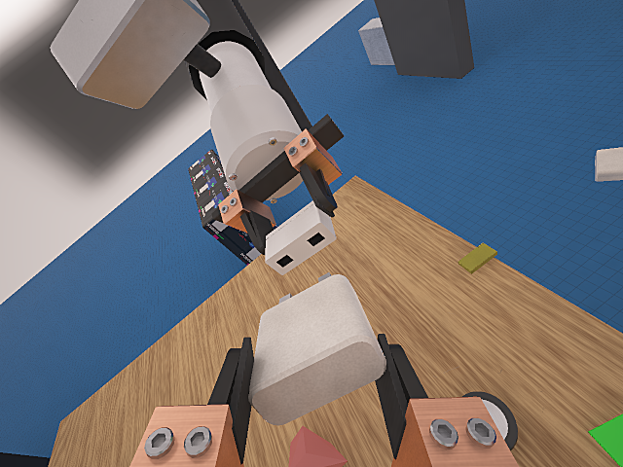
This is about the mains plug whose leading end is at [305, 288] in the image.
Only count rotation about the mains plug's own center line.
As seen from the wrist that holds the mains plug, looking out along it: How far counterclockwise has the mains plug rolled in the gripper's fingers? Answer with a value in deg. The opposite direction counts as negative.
29
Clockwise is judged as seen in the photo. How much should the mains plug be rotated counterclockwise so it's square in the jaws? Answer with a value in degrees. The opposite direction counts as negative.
-29
